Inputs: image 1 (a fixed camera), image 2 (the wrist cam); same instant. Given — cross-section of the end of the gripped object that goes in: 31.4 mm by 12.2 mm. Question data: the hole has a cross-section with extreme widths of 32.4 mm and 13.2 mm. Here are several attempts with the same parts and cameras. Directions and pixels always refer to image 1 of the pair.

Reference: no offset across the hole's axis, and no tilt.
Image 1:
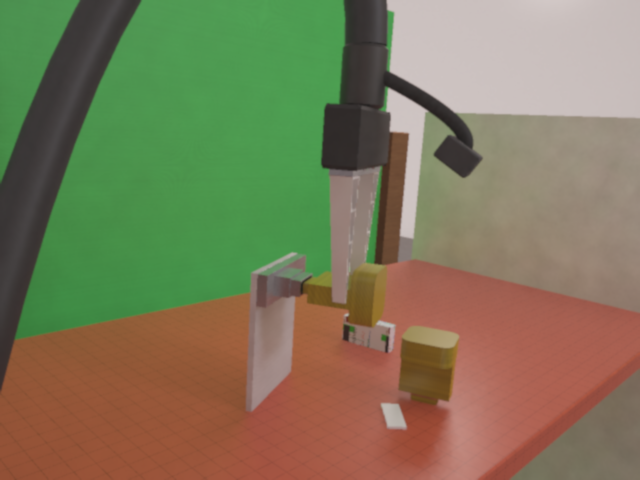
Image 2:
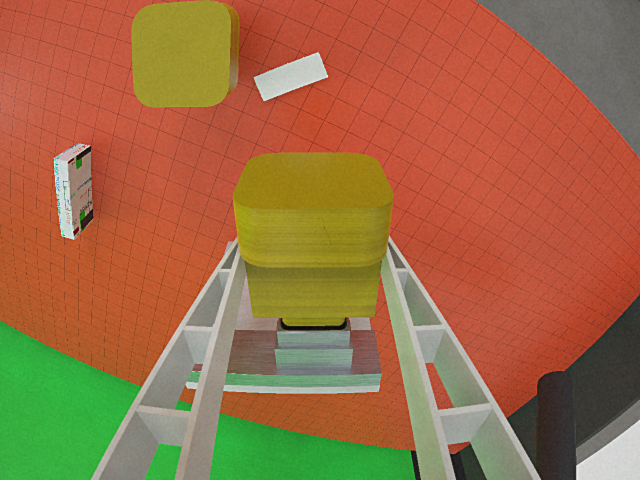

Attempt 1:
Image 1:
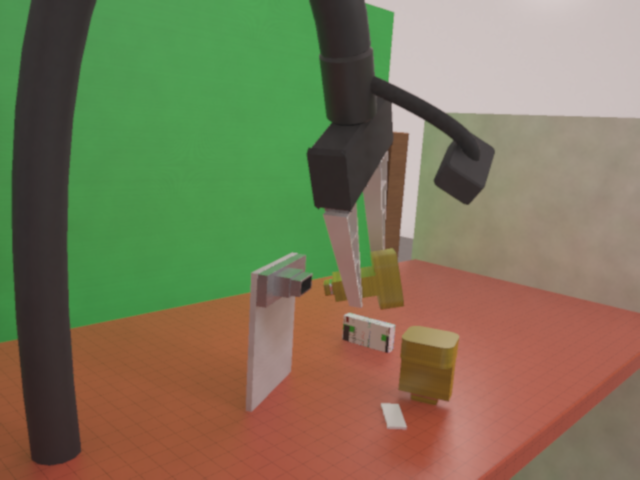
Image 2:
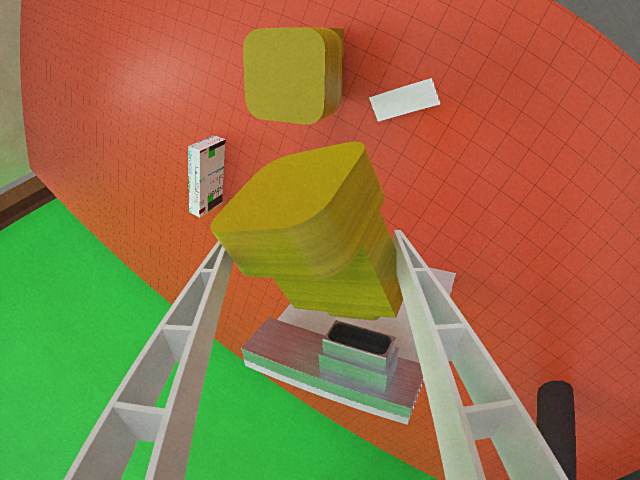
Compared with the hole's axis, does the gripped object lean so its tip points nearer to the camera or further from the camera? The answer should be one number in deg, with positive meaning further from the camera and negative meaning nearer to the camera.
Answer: -13
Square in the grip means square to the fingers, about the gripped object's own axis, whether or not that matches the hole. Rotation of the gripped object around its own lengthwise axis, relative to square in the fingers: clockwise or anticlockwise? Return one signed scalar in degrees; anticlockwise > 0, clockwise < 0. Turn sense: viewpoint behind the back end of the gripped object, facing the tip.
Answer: -29
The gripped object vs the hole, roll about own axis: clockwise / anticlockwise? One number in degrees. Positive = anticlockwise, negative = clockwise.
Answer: -2
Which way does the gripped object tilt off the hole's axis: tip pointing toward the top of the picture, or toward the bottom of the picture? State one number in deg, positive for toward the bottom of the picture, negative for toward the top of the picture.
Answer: 17
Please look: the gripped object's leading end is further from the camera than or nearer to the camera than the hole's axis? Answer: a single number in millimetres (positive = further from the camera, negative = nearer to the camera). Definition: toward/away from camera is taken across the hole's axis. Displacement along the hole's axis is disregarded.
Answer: 2.8
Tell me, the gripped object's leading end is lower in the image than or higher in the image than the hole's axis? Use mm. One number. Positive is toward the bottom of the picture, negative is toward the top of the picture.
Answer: 0.2

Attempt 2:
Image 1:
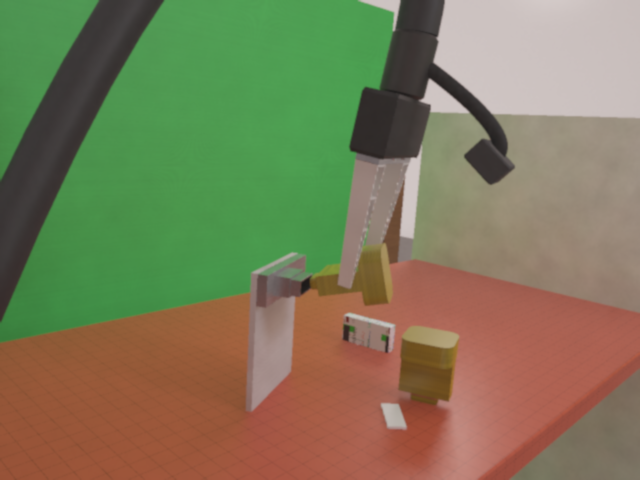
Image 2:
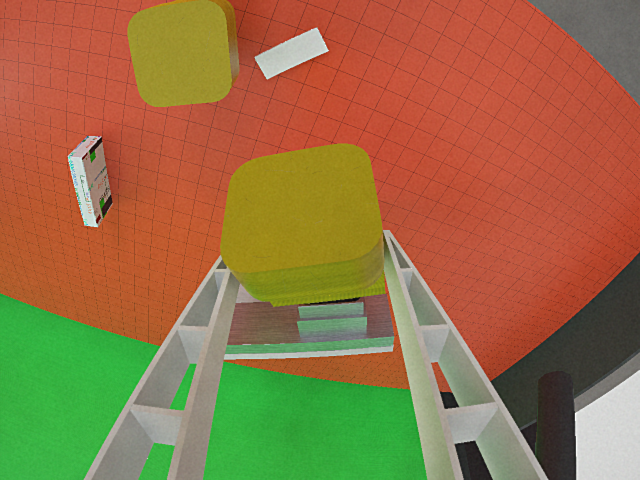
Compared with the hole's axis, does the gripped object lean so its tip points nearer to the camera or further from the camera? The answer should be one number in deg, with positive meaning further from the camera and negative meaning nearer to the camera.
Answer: -3
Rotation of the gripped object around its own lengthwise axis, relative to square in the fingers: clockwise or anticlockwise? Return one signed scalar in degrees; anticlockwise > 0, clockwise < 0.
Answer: 2
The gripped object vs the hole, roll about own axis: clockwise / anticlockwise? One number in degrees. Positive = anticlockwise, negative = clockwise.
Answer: -1
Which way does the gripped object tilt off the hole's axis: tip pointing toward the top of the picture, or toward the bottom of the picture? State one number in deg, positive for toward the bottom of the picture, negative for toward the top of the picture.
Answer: 15
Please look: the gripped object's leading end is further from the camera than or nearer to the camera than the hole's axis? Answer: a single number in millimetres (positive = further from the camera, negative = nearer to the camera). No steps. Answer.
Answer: -1.8
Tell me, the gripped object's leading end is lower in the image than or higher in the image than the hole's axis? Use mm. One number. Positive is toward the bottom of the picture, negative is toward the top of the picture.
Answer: -4.9
